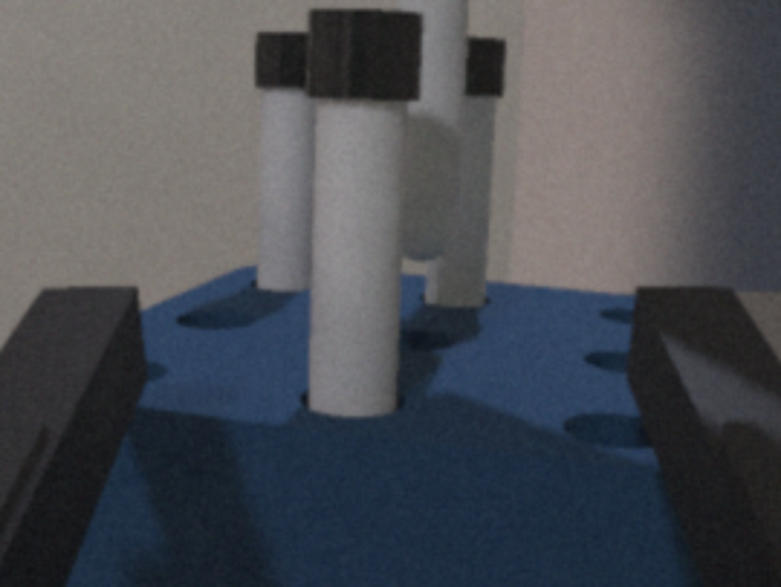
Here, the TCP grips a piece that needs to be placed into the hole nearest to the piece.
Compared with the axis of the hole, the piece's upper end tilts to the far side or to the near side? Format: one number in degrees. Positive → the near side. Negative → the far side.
0.0
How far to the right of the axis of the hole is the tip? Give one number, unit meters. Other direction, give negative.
0.0005
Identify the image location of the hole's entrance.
[413, 339]
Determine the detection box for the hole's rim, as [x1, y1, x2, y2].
[370, 329, 456, 350]
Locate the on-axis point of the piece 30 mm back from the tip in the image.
[428, 79]
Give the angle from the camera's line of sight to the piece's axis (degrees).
80.2°
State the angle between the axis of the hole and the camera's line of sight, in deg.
75.9°
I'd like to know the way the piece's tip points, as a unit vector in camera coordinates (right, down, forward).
[-0.04, 0.96, 0.27]
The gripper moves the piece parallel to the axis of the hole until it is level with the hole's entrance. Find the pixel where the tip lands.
[416, 340]
